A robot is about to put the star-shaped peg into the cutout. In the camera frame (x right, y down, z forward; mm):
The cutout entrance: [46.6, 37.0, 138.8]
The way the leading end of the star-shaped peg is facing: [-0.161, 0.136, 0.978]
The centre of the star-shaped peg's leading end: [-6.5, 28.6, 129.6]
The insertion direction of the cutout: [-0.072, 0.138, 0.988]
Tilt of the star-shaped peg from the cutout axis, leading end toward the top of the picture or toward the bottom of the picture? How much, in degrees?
0°

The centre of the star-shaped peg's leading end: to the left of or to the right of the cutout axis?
Left

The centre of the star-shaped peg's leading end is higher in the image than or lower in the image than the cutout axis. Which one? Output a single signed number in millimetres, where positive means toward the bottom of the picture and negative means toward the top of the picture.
-7.0

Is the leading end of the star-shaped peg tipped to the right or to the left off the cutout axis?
Left
